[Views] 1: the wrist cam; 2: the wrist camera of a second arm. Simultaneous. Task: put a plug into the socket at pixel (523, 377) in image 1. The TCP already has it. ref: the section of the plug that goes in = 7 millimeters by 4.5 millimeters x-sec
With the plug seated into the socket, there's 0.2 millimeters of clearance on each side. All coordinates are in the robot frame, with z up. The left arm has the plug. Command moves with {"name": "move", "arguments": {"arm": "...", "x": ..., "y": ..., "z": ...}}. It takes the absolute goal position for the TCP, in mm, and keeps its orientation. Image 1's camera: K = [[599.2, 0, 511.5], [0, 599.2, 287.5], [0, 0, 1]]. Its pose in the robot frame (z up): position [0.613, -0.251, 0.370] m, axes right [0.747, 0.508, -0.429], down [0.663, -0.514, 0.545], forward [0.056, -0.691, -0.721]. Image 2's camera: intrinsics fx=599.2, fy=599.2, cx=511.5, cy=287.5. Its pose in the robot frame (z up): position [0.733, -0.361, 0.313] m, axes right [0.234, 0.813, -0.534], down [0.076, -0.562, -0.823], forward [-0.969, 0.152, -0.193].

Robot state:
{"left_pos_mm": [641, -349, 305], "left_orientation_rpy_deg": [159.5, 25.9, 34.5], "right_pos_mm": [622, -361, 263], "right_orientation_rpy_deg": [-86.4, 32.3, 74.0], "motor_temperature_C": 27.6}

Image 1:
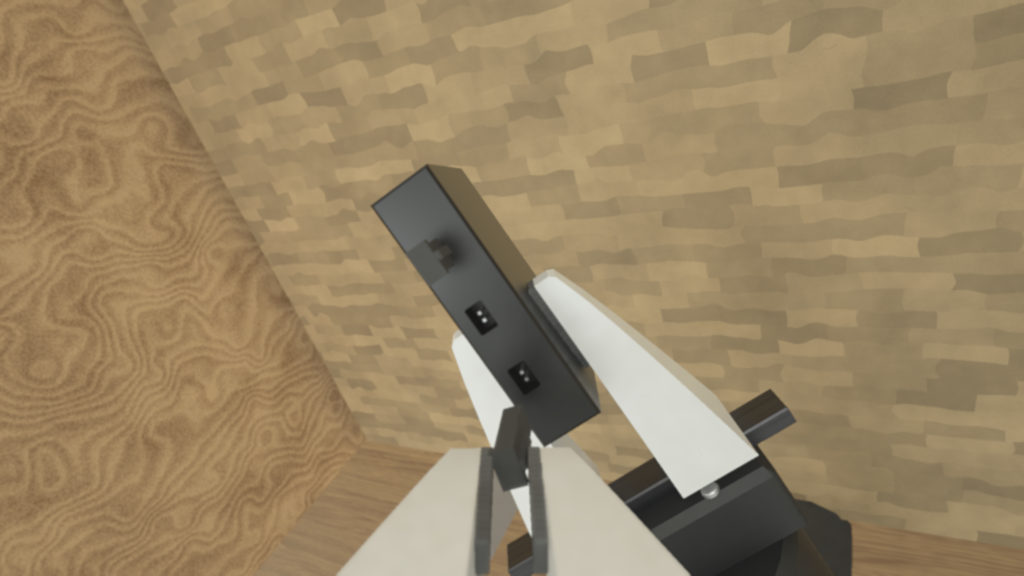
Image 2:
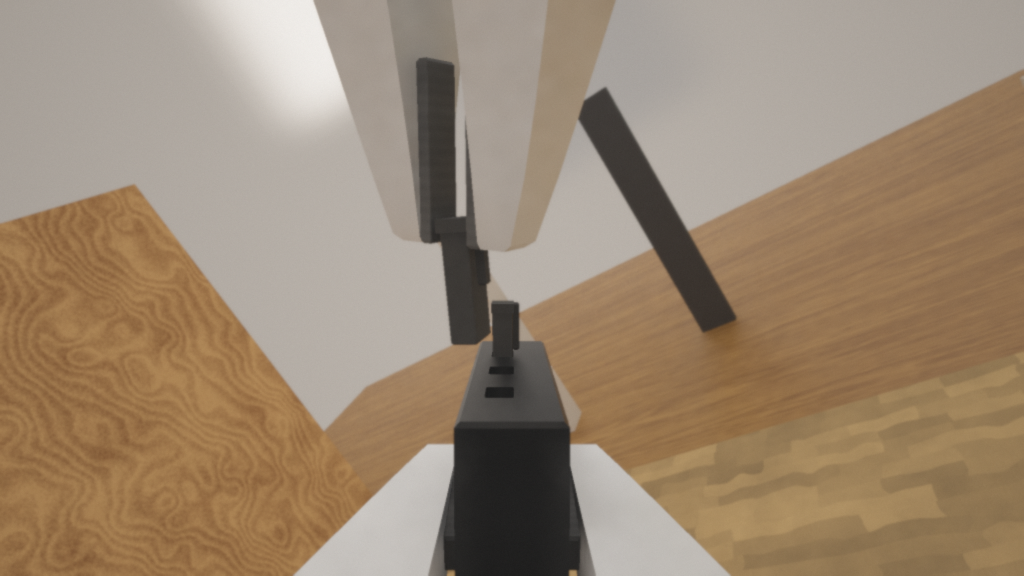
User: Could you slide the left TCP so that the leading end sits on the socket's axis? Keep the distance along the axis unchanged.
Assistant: {"name": "move", "arguments": {"arm": "left", "x": 637, "y": -345, "z": 302}}
